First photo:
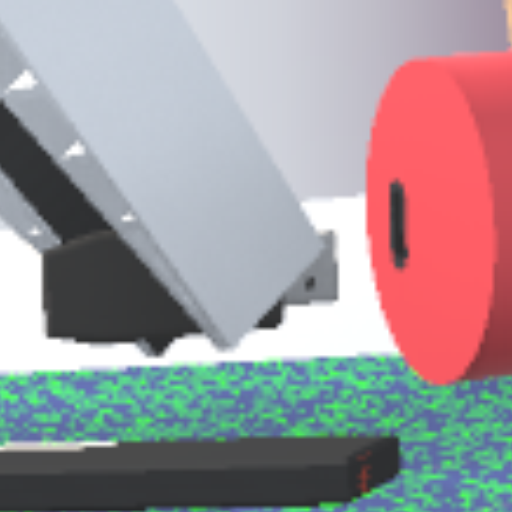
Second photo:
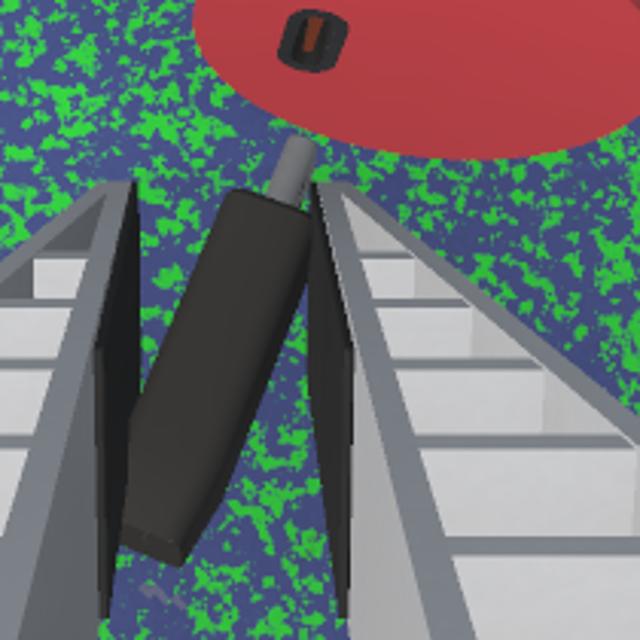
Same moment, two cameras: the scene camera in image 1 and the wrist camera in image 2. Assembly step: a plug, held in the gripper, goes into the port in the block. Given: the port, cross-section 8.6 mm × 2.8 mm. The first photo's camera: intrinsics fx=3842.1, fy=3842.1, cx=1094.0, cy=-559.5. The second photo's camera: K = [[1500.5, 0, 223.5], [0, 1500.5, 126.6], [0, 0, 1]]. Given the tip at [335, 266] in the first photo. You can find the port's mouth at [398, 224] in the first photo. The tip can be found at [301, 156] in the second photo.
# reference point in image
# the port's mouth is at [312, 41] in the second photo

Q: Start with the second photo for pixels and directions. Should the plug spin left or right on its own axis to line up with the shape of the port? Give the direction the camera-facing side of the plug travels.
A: right

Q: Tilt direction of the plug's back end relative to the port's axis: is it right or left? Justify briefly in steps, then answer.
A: Tip at [301, 156]
30 mm back along its center line: [163, 496]
If it were straight, that would be at [240, 519]
The difference has a component of 80.0 px left
At about 13.47 px/mm, that's 80.0 / 13.47 = 5.9 mm
Its back end leans asin(5.9 / 30) = 11° that way, so its tip points right
So: left

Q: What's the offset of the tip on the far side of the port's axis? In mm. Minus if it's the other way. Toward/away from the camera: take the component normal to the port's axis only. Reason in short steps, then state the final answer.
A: The second photo: tip at [301, 156], port at [312, 41]
The first photo: tip at [335, 266], port at [398, 224]
Let g be the gap along the axis, d the offset away from the second photo's camera, and s the offset to the right in the second photo
s ≈ 0.7 mm
In the second photo it looks 9.4 mm out along the axis: 0.88 g + 0.48 d = 9.4
In the first photo it looks 4.0 mm across the axis (down is positive): 1.0 d + 0.02 s = 4.0
Solving: g = 8.5 mm, d = 4.0 mm
So: 4.0
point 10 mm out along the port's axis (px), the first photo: [320, 233]
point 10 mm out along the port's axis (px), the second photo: [293, 150]
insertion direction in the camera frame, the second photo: [0.17, -0.89, 0.42]
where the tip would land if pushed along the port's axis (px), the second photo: [316, 65]
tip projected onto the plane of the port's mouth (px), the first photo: [402, 258]

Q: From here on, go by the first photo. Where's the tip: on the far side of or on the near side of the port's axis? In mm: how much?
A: near side, 0.6 mm

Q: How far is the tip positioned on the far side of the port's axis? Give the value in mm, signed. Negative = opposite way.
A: -0.6
